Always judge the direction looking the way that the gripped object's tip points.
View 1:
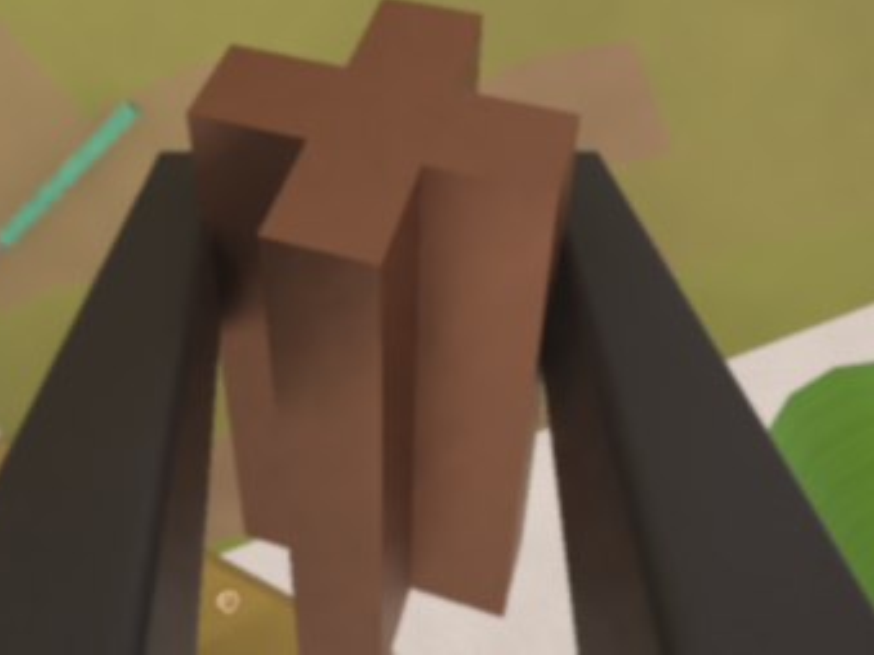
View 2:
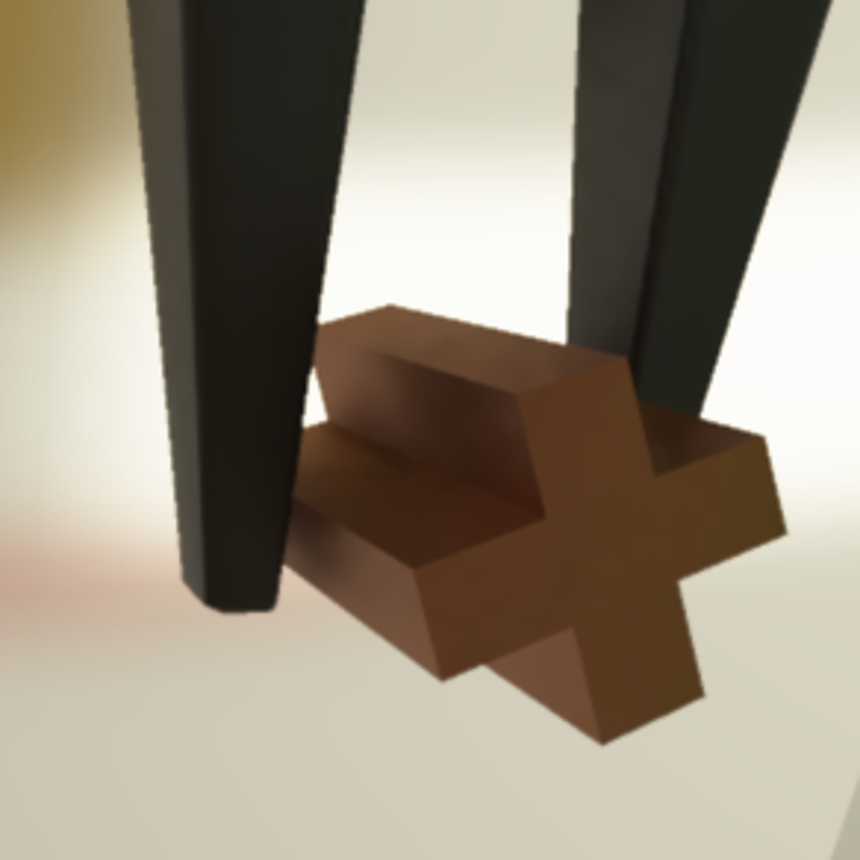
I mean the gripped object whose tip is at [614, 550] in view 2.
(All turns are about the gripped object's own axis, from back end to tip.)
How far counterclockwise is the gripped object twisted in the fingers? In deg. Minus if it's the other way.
-18.9
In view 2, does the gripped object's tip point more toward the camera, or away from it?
toward
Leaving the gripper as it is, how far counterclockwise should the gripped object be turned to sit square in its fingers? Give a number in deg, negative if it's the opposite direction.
18.9
